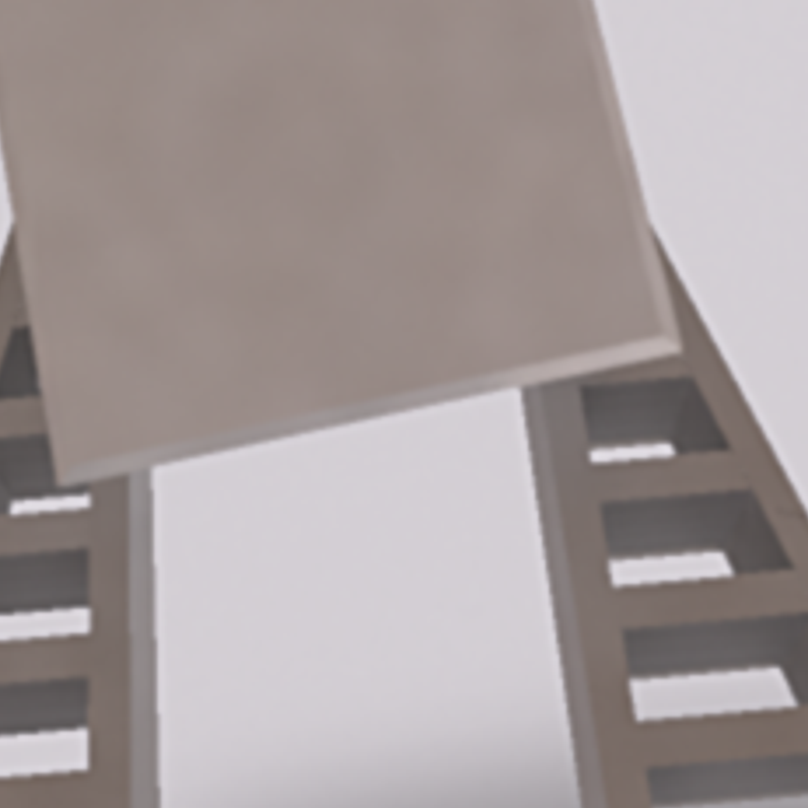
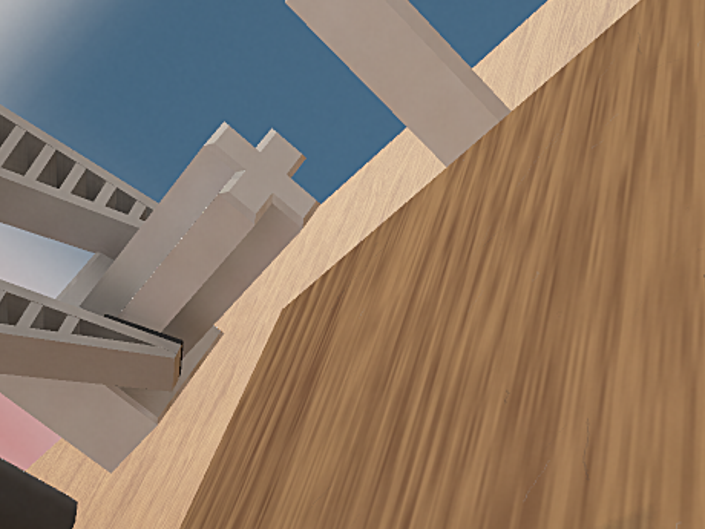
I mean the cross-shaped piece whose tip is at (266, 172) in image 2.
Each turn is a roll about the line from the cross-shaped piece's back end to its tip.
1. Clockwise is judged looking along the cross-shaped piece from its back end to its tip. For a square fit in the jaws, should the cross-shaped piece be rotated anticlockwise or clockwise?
Clockwise

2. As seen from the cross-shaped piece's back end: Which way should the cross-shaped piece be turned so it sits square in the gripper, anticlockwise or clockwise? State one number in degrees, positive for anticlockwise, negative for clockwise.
-7

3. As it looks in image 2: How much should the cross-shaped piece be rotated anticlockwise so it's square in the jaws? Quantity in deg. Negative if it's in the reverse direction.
7
